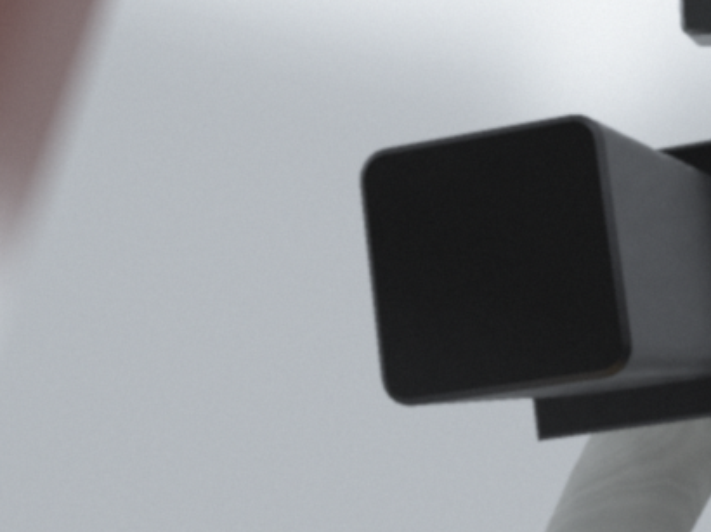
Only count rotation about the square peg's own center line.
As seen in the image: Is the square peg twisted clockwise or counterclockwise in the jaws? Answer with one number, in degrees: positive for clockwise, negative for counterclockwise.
-5

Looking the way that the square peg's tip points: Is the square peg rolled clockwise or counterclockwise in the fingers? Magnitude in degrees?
clockwise, 5°

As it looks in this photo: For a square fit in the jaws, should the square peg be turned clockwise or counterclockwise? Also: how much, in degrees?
clockwise, 5°
